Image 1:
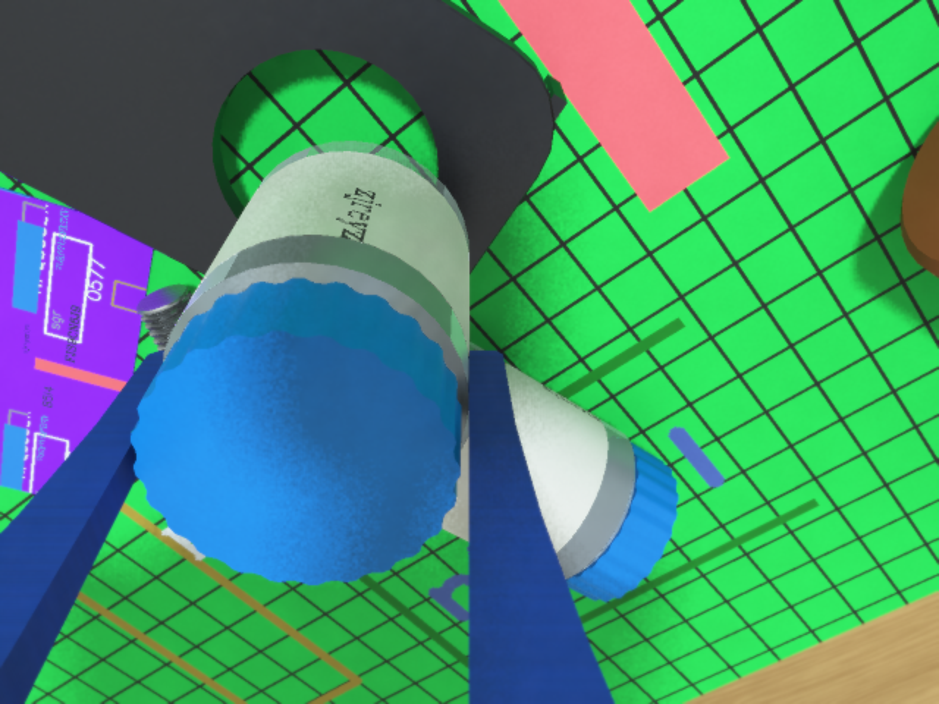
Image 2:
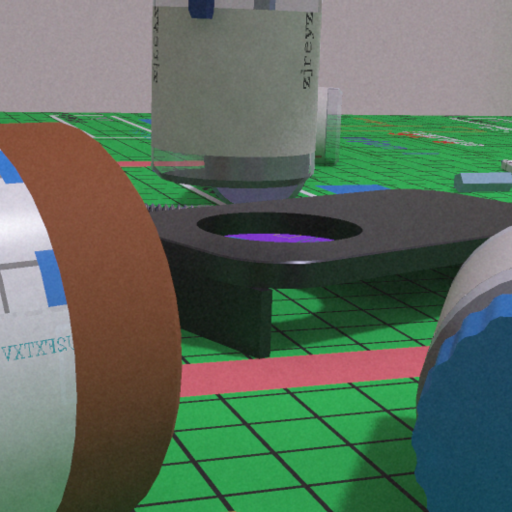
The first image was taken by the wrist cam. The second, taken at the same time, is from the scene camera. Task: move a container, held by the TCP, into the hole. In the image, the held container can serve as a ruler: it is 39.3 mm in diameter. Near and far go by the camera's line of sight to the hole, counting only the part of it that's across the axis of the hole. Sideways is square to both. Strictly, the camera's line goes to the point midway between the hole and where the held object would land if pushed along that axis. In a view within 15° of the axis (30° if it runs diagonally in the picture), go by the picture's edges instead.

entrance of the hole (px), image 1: (326, 166)
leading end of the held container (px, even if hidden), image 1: (358, 246)
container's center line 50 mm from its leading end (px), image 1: (313, 413)
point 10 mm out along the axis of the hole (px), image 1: (317, 186)
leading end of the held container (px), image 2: (232, 177)
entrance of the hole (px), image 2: (279, 226)
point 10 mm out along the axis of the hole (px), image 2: (281, 185)
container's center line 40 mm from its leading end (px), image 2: (237, 6)
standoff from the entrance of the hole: 12.0 mm
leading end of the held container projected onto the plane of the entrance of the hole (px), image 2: (231, 226)
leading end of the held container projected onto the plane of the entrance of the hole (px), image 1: (365, 219)

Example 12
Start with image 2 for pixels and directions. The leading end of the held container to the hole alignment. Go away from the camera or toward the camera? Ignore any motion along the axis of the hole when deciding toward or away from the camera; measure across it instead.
away
